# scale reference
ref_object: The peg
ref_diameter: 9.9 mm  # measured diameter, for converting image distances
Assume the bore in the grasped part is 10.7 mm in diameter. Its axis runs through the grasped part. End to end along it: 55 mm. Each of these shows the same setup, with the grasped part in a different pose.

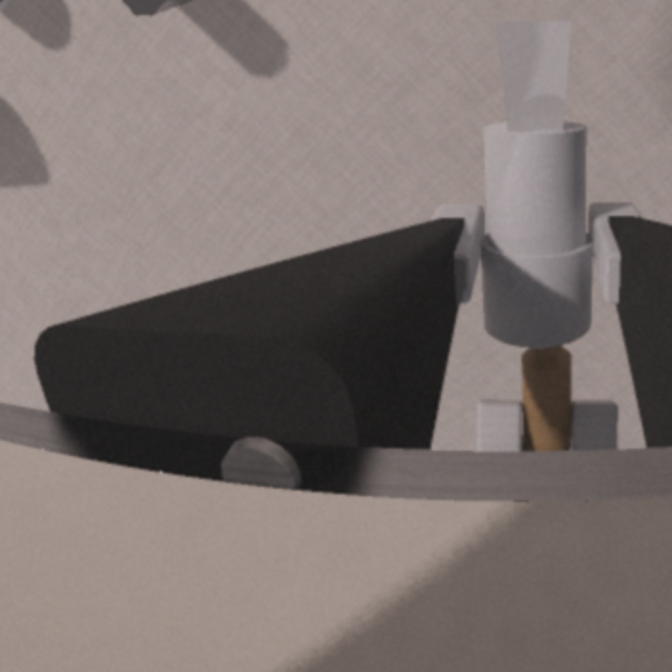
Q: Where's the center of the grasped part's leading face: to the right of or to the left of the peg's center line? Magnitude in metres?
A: Left, 0.0017 m
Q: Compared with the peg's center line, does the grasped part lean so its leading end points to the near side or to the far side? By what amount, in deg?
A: Near side, 3 deg
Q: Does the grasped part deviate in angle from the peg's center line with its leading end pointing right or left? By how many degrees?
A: 0 deg
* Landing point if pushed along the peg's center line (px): (538, 351)

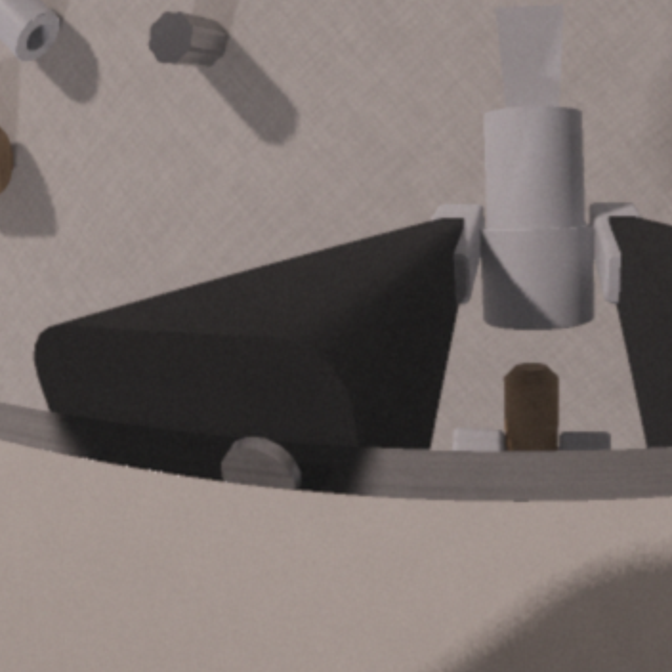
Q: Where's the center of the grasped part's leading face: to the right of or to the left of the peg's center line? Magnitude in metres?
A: Right, 0.0015 m
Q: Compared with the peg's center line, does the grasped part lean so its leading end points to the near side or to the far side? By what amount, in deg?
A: 0 deg
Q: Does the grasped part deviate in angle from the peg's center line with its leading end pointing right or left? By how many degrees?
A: Right, 1 deg
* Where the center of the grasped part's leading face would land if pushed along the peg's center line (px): (539, 362)

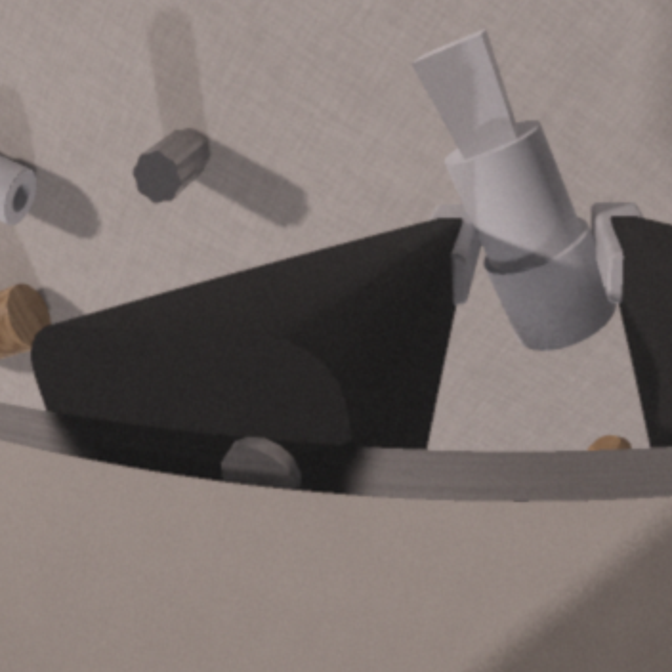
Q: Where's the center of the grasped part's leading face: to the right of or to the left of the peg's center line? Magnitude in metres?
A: Left, 0.0011 m
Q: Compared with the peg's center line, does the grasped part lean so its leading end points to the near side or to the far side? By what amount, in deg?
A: Far side, 4 deg
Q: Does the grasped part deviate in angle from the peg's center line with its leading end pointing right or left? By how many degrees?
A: Right, 6 deg
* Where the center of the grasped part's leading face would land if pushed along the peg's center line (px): (600, 441)

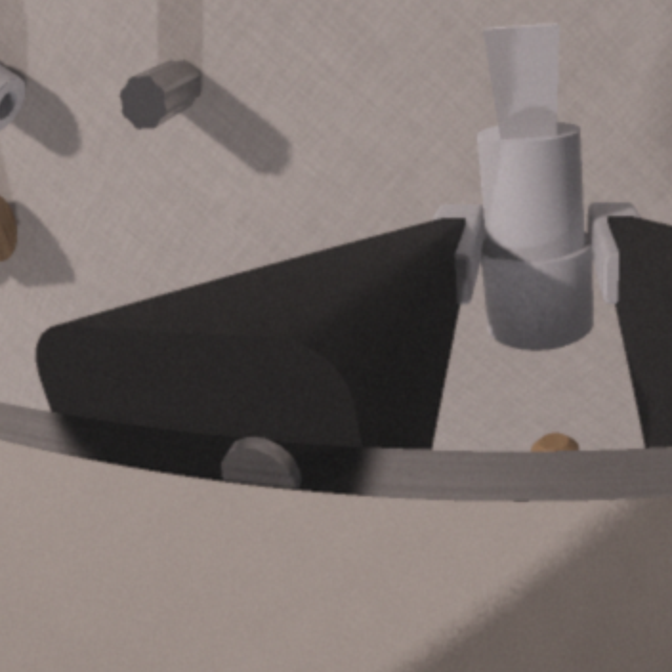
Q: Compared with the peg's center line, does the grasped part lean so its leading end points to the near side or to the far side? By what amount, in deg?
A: Far side, 3 deg
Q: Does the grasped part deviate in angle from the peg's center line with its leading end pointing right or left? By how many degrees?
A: Left, 3 deg
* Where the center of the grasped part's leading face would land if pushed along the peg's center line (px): (552, 430)

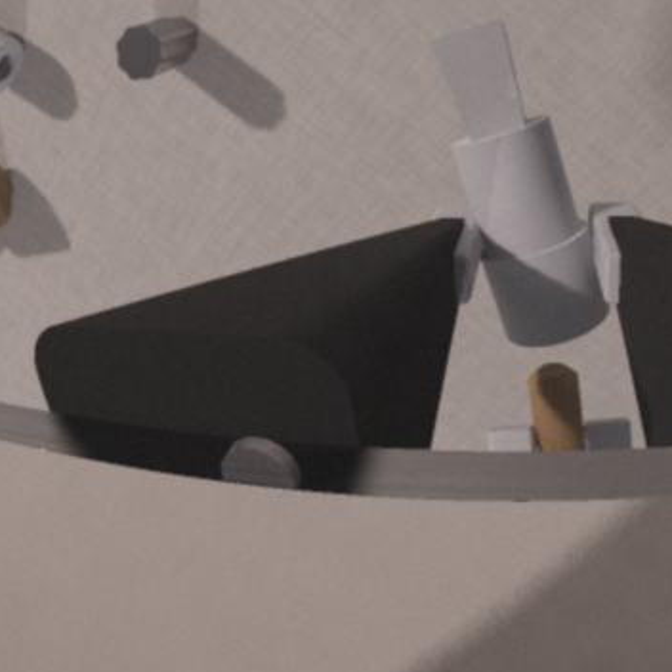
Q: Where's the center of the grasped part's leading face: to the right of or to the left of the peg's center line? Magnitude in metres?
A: Right, 0.0024 m
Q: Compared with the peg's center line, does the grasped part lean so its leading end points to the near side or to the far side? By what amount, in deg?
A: Near side, 1 deg
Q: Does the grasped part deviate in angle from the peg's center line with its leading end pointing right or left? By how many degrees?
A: Right, 9 deg
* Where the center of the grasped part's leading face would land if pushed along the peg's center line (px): (563, 365)
